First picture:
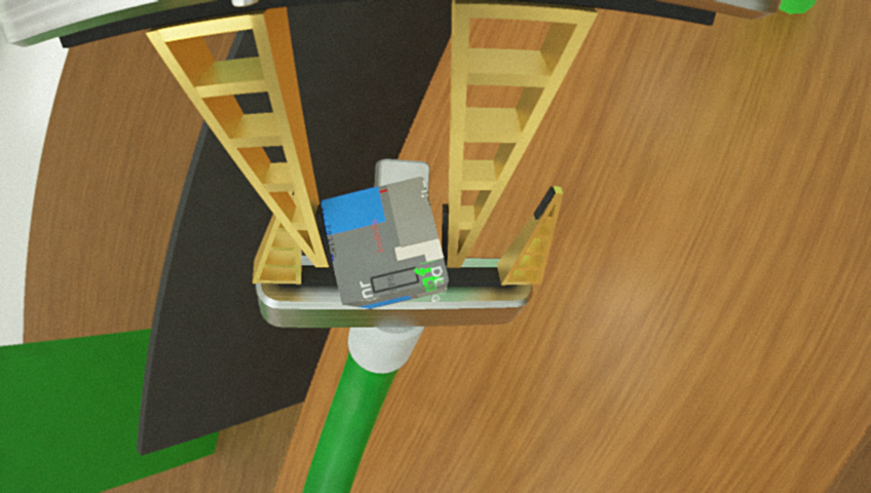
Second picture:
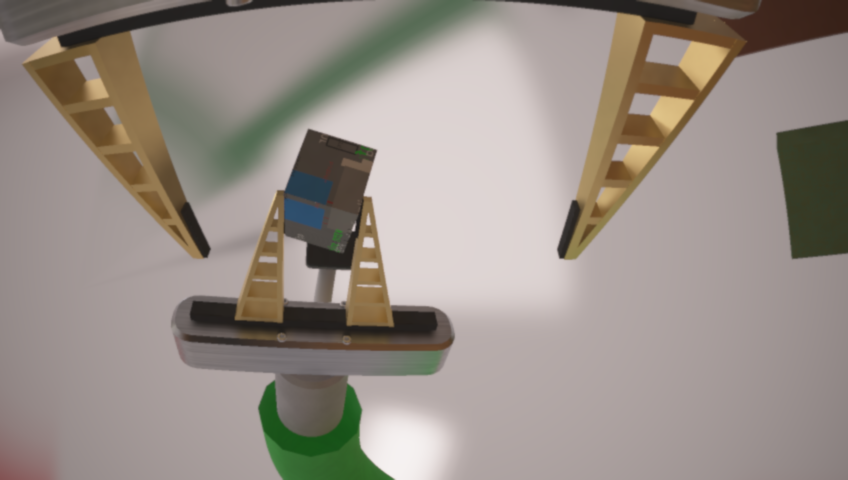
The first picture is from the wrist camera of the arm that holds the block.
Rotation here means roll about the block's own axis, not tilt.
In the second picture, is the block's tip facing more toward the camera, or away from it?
Toward
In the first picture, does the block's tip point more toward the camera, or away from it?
Away
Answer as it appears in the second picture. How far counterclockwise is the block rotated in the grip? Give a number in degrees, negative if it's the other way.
-14
